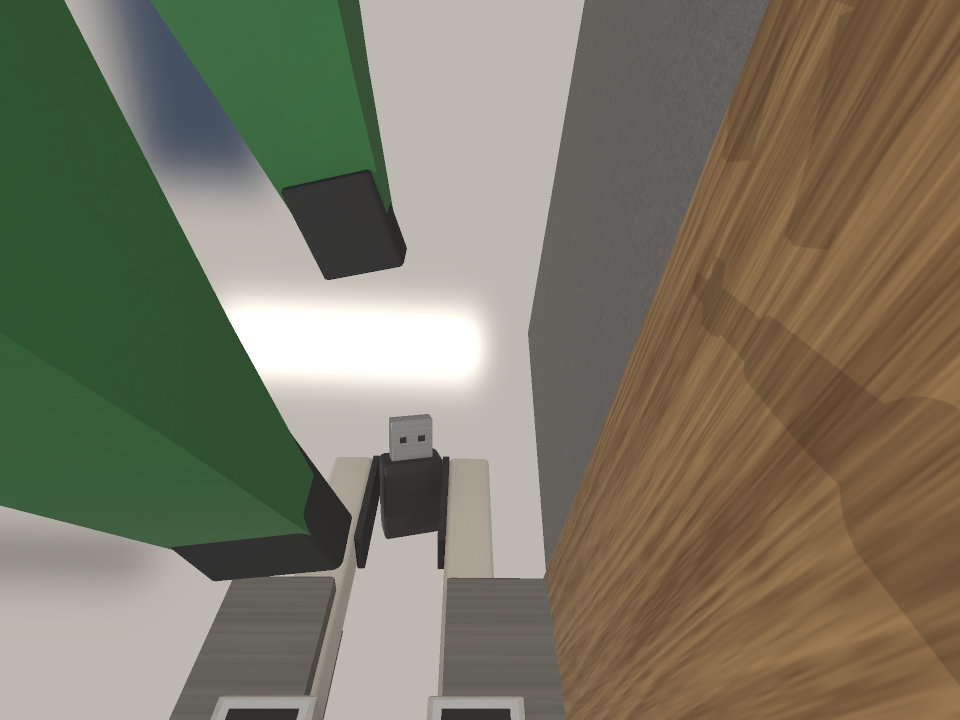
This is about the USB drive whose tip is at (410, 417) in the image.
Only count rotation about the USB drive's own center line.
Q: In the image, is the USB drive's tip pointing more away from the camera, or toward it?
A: toward
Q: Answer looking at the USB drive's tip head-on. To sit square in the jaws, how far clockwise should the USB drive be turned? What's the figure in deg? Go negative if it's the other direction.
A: 18
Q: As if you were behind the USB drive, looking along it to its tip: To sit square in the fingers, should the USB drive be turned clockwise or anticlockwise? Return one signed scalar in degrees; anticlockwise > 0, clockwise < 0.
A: 18
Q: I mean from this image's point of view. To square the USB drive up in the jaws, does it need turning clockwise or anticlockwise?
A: clockwise
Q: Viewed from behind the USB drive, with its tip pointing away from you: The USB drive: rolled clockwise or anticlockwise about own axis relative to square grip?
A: clockwise
